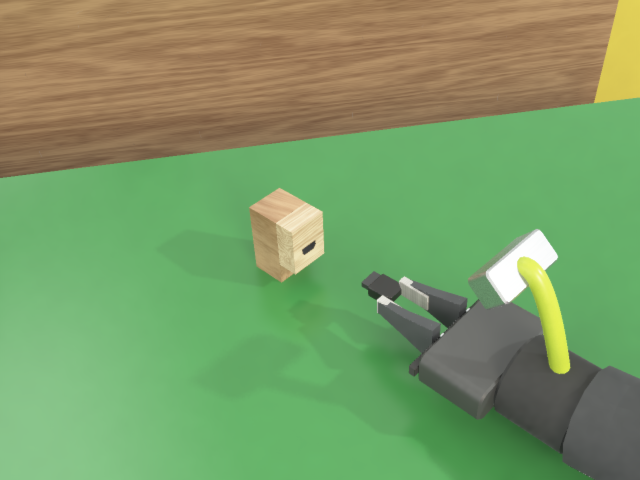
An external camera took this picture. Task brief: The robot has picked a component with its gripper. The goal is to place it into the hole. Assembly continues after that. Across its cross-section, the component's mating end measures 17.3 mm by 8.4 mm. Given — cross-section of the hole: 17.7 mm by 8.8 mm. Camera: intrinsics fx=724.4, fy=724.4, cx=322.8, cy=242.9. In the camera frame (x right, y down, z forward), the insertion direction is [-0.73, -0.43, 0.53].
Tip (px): (367, 279)
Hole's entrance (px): (309, 248)
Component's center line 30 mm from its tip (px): (395, 295)
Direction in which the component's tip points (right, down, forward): [-0.75, -0.41, 0.51]
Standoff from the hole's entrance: 69.8 mm
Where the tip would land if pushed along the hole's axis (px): (308, 245)
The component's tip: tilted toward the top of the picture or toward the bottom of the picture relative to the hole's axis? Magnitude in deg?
Down, 1.4 degrees
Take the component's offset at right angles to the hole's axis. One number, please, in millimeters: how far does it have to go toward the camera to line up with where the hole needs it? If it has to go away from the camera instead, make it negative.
-2.9 mm
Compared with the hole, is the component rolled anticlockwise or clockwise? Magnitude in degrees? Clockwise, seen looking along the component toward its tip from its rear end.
Anticlockwise, 2.1 degrees
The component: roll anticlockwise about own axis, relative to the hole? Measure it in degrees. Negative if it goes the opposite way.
2.1
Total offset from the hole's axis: 3.7 mm
